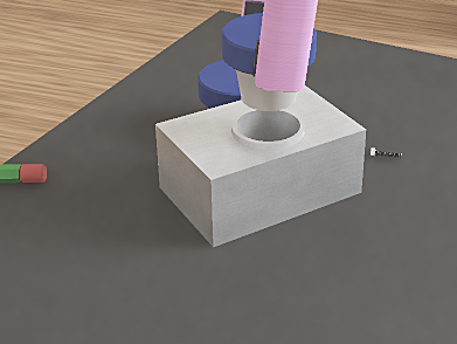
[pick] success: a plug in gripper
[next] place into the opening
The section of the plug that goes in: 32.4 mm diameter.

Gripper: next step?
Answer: It's lined up and straight, so slide it straight in.

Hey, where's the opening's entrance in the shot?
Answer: [268, 124]

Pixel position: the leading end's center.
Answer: [268, 97]

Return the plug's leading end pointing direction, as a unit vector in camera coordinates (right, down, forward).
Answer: [-0.03, 0.86, 0.51]

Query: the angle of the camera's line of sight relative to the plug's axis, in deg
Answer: 62

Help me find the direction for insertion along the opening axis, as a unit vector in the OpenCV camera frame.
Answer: [-0.03, 0.86, 0.51]

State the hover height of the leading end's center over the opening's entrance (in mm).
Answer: 15.4

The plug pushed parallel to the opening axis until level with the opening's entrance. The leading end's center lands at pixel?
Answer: [268, 124]
